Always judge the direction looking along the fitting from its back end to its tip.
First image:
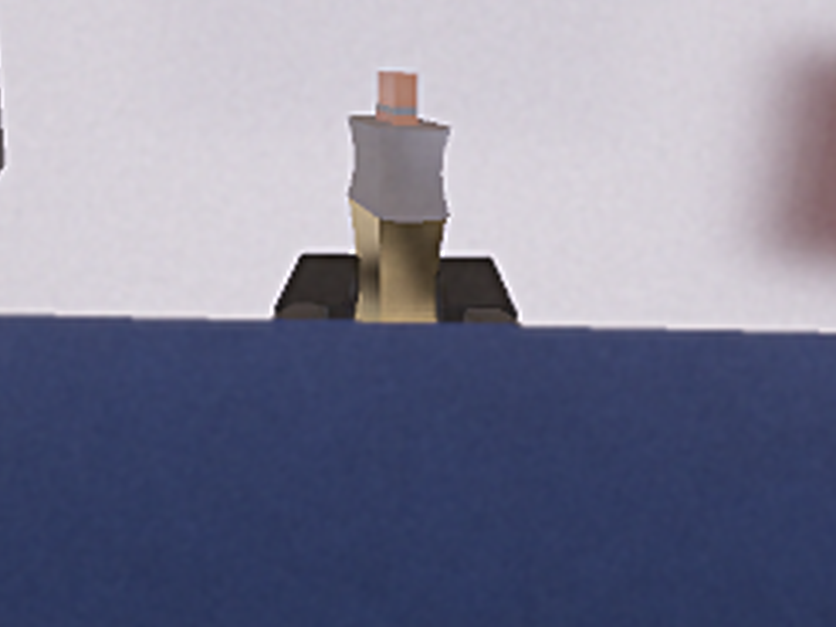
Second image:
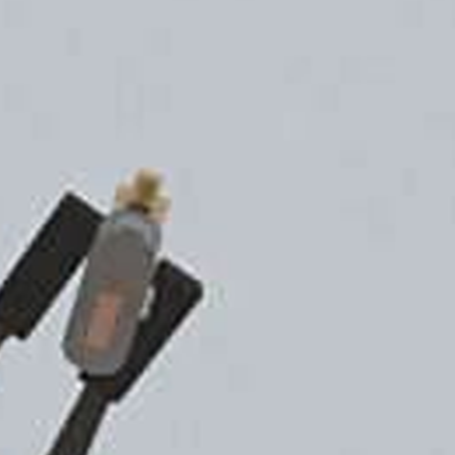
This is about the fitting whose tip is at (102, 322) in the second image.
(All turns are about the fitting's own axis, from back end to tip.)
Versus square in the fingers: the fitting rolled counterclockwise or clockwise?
clockwise
